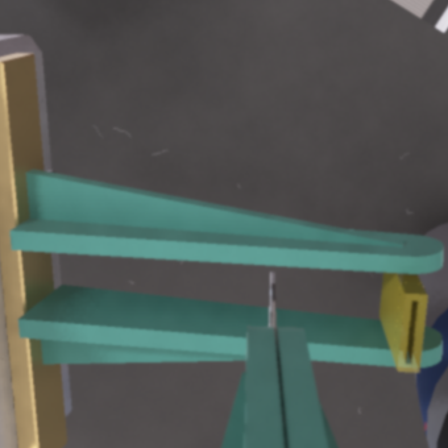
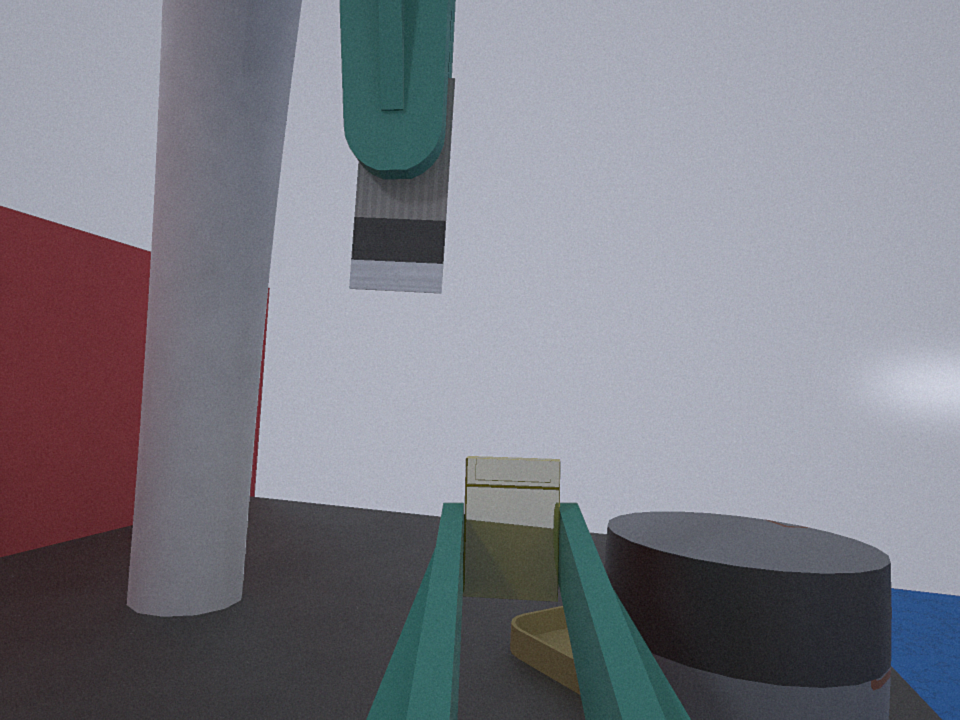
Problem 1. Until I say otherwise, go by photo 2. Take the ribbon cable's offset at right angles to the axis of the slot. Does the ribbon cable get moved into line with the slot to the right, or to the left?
right

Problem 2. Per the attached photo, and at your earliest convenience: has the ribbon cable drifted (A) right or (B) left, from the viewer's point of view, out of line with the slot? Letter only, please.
B

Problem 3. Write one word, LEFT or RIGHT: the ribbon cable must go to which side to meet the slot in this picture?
RIGHT

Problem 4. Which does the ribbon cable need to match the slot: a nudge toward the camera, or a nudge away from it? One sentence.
It needs a nudge away from the camera.

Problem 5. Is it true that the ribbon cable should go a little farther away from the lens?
Yes

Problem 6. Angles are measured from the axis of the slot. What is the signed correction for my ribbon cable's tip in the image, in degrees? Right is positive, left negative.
2°
